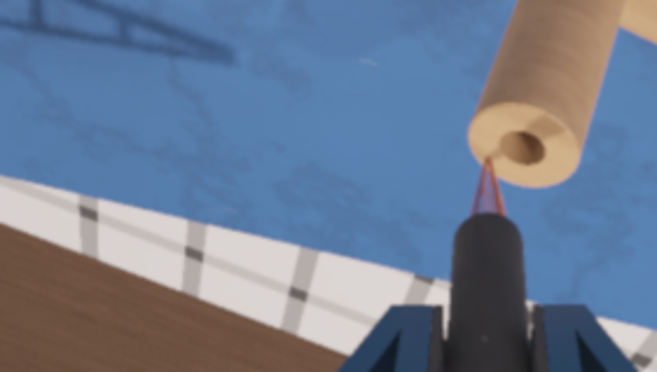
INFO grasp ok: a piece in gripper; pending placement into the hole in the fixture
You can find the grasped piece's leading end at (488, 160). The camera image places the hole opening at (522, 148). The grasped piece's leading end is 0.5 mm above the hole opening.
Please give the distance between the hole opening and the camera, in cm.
18.0 cm
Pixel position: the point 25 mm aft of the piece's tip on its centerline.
(488, 219)
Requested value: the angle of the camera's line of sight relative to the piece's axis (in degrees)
19
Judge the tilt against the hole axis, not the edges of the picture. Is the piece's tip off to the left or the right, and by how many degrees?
The left, 7°
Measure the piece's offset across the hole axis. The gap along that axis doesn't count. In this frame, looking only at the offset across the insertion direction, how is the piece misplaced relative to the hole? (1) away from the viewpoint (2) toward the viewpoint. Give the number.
1
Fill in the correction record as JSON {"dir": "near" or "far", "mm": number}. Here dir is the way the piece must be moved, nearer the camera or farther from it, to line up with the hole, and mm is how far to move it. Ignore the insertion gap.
{"dir": "near", "mm": 5}
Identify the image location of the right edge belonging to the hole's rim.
(545, 156)
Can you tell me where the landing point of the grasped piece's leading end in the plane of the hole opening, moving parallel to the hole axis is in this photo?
(488, 158)
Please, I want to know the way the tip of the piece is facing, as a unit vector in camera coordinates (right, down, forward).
[0.00, -0.45, 0.89]
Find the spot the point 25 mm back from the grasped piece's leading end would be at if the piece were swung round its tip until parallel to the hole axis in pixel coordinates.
(444, 281)
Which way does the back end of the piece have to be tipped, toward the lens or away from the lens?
Away from the lens
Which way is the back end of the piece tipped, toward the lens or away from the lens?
Toward the lens
